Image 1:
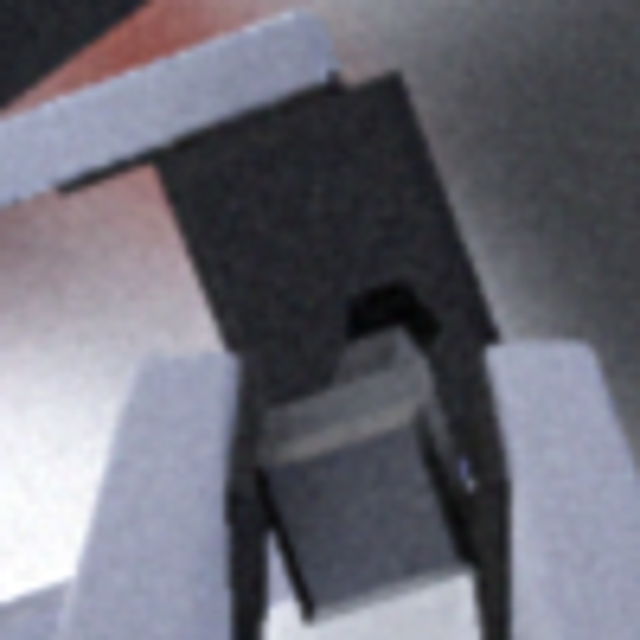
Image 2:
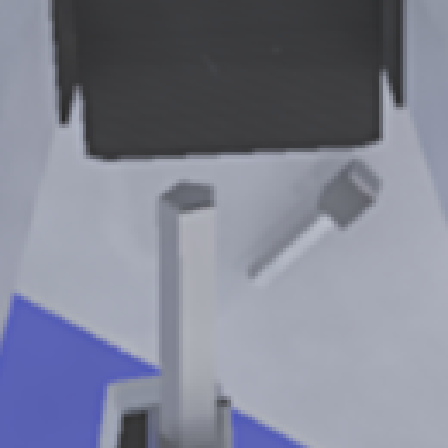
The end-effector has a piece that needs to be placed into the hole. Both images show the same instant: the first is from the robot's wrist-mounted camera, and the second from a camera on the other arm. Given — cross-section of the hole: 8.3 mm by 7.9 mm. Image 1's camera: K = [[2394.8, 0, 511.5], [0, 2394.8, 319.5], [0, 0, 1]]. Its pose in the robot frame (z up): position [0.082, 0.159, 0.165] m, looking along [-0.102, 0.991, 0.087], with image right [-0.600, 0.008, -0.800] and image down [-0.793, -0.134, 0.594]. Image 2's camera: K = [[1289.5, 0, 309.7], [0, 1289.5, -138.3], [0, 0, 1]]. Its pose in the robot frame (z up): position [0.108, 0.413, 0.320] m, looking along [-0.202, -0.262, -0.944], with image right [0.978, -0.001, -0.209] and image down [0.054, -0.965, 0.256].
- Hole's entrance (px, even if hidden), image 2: (201, 105)
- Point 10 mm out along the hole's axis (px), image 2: (205, 181)
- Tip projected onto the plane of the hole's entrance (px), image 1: (386, 355)
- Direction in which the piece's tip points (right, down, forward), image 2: [0.02, -0.96, -0.29]
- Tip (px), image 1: (385, 372)
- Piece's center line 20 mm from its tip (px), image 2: (189, 340)
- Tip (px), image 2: (189, 194)

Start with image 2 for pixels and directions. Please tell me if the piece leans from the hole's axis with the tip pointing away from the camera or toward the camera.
Away

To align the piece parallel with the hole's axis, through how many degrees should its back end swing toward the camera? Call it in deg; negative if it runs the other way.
-2
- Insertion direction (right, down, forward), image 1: [-0.04, -0.10, 0.99]

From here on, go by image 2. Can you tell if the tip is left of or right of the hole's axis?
Left

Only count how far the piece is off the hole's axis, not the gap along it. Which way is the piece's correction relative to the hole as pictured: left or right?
Right
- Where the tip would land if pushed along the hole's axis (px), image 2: (185, 110)
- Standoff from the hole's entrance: 11.1 mm

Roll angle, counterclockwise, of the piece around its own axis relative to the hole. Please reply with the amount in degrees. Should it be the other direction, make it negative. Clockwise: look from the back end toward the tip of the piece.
-2
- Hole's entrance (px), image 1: (388, 329)
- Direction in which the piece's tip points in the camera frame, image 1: [-0.03, -0.14, 0.99]
